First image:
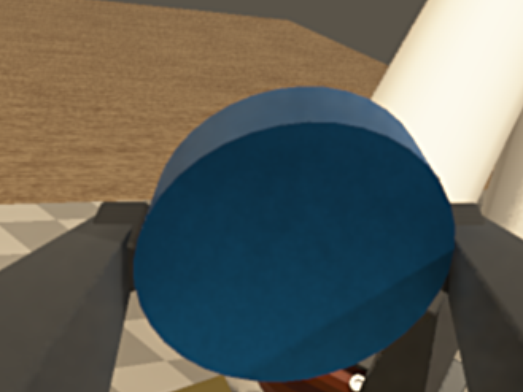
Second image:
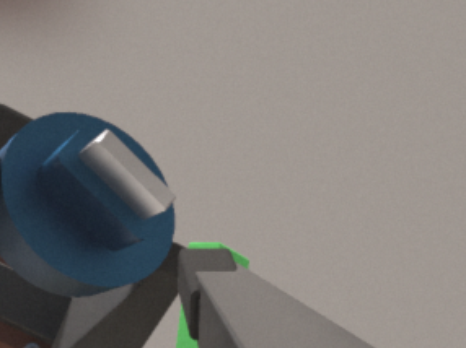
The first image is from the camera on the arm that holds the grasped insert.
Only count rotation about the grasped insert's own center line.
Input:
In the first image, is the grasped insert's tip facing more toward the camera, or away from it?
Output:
away
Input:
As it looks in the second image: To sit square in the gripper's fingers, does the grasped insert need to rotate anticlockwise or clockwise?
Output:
anticlockwise
